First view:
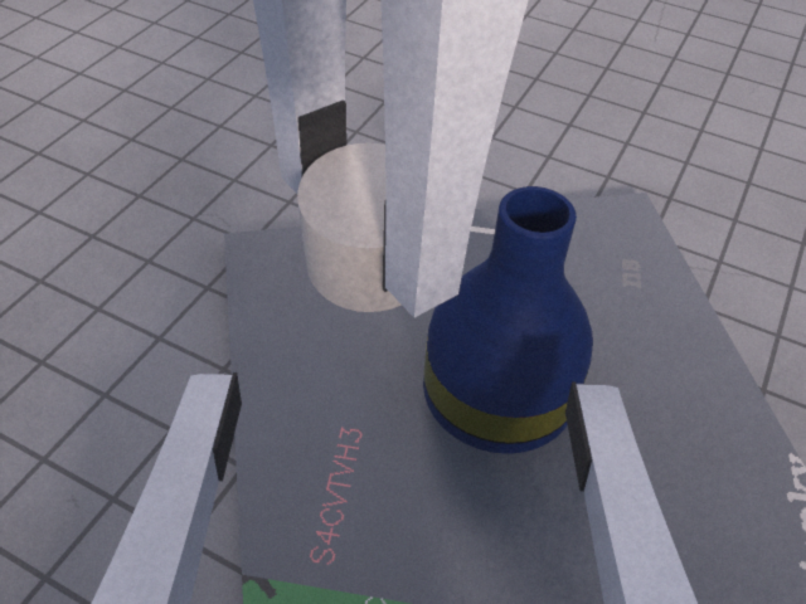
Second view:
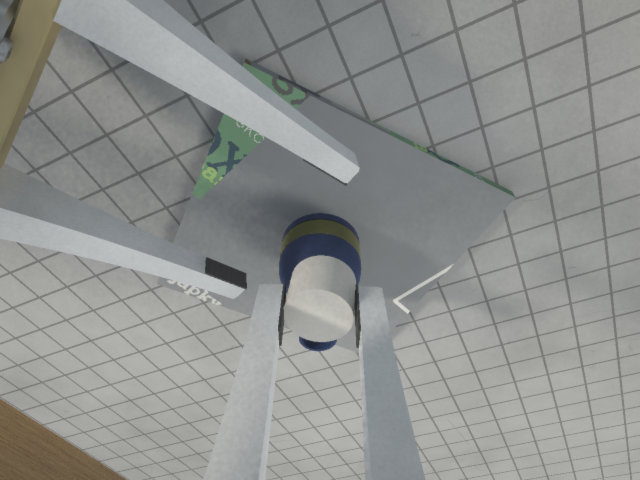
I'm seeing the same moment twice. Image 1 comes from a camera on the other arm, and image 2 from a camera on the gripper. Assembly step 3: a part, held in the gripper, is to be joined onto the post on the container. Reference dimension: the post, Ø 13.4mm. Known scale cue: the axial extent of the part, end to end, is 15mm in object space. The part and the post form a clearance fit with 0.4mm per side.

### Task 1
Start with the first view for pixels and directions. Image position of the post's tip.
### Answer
(537, 210)
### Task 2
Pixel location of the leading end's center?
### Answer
(369, 260)
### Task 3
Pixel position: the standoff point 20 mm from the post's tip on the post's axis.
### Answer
(559, 113)
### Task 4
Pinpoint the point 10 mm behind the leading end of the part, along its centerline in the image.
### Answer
(368, 217)
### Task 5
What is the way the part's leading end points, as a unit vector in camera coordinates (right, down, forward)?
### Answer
[-0.02, 0.56, 0.82]
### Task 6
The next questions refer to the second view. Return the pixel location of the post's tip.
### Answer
(317, 339)
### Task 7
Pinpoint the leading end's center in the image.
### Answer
(323, 281)
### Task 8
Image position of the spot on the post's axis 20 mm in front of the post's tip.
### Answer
(316, 390)
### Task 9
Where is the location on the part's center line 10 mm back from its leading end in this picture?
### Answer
(320, 304)
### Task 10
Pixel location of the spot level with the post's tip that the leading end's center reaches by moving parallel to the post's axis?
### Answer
(324, 267)
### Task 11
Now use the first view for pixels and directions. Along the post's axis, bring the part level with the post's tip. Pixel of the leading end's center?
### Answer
(369, 288)
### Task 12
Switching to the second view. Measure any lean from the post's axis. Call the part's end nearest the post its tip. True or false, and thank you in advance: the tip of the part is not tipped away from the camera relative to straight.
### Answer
False
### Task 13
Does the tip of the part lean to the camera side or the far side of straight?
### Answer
It leans to the far side, by 5°.
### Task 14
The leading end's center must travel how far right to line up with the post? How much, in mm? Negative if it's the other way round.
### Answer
-1.4
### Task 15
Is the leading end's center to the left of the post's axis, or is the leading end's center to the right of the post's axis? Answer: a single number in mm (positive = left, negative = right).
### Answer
-1.4
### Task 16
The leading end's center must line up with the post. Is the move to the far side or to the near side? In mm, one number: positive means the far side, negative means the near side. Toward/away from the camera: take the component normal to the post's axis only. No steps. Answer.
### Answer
34.2
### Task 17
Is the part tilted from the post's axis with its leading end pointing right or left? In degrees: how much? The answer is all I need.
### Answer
5° right
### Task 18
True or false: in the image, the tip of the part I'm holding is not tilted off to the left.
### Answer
True
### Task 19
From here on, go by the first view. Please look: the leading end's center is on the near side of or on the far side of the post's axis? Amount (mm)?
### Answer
22.7 mm to the near side
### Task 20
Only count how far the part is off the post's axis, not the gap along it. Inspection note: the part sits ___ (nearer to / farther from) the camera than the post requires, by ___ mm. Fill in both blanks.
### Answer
Nearer to, 22.7 mm
